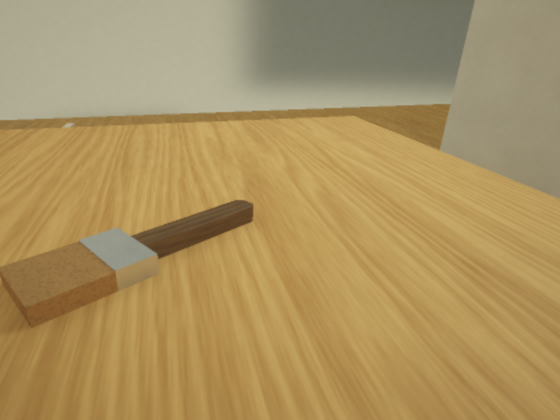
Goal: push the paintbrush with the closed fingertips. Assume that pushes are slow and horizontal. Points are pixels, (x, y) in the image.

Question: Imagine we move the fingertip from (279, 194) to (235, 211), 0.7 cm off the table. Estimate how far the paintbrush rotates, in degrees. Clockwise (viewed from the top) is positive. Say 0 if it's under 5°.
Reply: 0
